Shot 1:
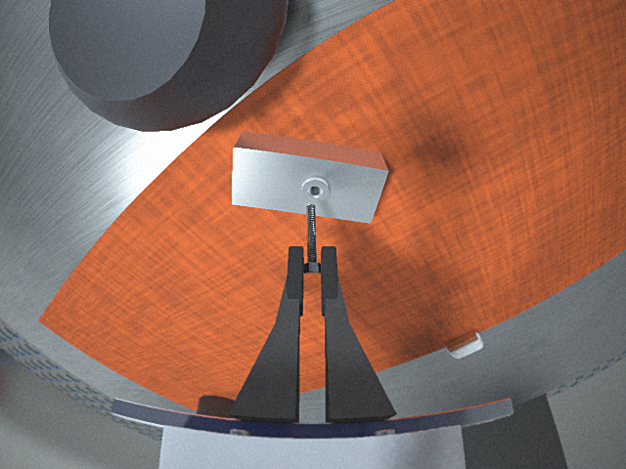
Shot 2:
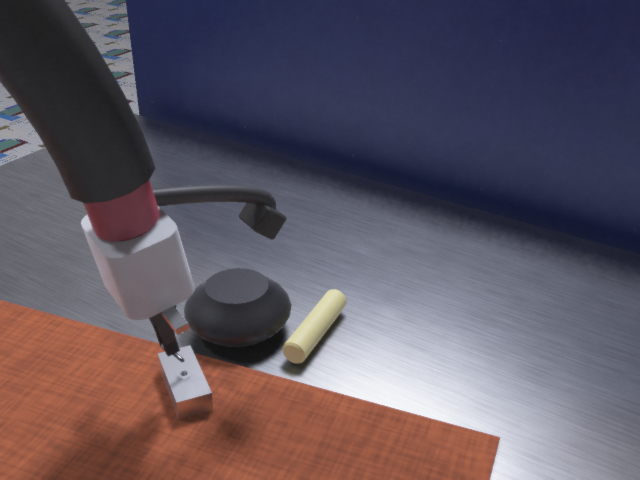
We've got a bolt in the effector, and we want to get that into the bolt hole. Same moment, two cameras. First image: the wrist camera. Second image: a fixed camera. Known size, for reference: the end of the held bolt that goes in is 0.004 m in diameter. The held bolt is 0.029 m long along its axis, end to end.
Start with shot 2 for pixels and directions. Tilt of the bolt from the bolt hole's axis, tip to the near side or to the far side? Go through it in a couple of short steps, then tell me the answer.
Tip at (182, 360)
10 mm back along its center line: (176, 355)
If it were straight, that would be at (182, 351)
The difference has a component of 1.5 px to the near side
At about 0.73 px/mm, that's 1.5 / 0.73 = 2.1 mm
Its back end leans asin(2.1 / 10) = 12° that way, so its tip points to the far side
=> Far side
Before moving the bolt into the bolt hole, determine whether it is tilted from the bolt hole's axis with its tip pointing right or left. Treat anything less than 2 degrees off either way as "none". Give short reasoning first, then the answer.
Tip at (182, 360)
10 mm back along its center line: (176, 355)
If it were straight, that would be at (182, 351)
The difference has a component of 5.8 px left
At about 1.18 px/mm, that's 5.8 / 1.18 = 4.9 mm
Its back end leans asin(4.9 / 10) = 29° that way, so its tip points right
=> Right
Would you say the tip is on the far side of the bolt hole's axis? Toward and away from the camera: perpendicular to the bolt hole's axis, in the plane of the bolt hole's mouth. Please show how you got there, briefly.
Shot 2: tip at (182, 360), bolt hole at (184, 373)
Shot 1: tip at (310, 205), bolt hole at (315, 191)
Let g be the gap along the axis, d the offset away from shot 2's camera, and s the offset to the right in shot 2
s ≈ 0.2 mm
In shot 2 it looks 11.0 mm out along the axis: 0.77 g + 0.64 d = 11.0
In shot 1 it looks -1.9 mm across the axis (right is positive): -0.93 d + 0.36 s = -1.9
Solving: g = 12.5 mm, d = 2.1 mm
=> Yes
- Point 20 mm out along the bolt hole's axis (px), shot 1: (315, 218)
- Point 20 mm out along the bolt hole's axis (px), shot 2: (182, 355)
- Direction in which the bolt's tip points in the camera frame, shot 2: [0.43, 0.57, 0.70]
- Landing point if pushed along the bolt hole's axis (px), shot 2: (184, 371)
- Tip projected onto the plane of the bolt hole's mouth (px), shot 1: (310, 190)
